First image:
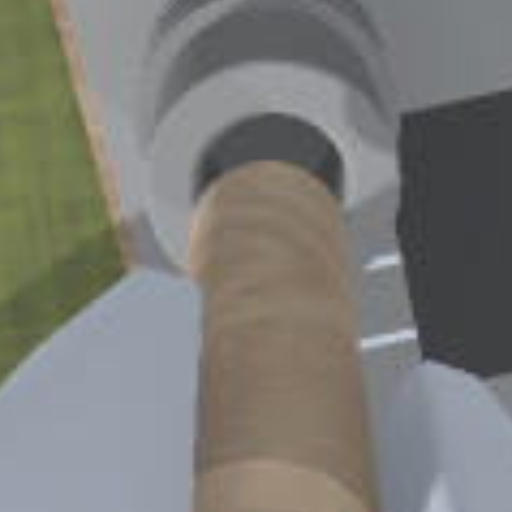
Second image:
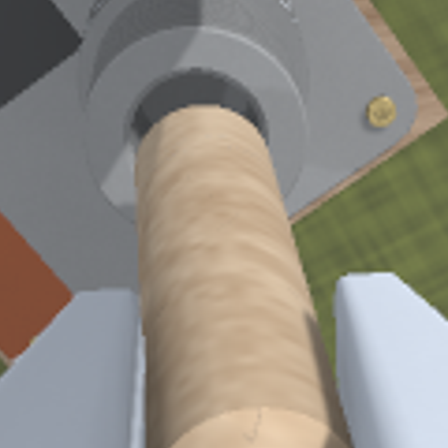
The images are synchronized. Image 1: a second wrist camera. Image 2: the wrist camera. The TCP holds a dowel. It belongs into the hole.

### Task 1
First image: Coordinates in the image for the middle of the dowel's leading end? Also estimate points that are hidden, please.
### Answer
(268, 229)
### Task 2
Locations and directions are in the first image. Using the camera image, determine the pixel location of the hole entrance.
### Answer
(273, 187)
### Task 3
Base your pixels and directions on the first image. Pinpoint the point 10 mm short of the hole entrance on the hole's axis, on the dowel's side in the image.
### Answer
(276, 223)
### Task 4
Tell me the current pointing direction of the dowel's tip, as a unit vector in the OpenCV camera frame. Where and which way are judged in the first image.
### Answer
[-0.03, -0.37, 0.93]
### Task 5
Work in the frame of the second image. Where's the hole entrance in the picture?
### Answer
(195, 139)
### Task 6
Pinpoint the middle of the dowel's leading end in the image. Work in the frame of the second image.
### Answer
(202, 164)
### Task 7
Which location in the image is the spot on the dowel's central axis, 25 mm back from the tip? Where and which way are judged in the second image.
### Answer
(218, 266)
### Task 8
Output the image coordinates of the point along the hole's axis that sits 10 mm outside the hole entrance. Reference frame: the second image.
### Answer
(197, 169)
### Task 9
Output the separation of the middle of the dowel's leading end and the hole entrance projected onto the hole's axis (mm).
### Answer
10
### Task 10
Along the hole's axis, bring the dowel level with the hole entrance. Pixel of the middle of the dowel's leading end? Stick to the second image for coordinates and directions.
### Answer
(200, 132)
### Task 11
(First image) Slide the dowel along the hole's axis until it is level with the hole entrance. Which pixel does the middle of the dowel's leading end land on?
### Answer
(265, 192)
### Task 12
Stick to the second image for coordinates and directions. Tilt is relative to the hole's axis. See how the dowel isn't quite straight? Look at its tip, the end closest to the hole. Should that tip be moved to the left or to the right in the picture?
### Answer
Right
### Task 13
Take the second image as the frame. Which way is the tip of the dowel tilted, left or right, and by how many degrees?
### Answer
Left, 2 degrees
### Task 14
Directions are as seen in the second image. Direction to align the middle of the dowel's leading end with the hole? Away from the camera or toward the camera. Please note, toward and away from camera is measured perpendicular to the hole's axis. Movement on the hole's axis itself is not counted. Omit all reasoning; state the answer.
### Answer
Away
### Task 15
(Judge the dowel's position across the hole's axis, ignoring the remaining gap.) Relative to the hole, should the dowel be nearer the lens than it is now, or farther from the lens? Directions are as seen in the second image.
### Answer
Farther
